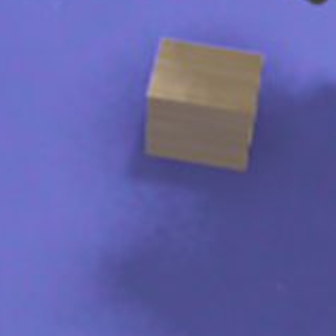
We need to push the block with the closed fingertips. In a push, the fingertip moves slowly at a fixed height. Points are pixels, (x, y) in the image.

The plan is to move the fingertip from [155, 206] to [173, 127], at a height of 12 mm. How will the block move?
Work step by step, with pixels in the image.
In the image, it goes mostly up.
The center of mass is at [203, 104]. Projected to the push's height, it's at [202, 117].
The push's line passes left of the center of mass.
Pushing up, left of the center of mass, turns it clockwise.
Answer: It slides, and turns clockwise by about 30° (seen from above).
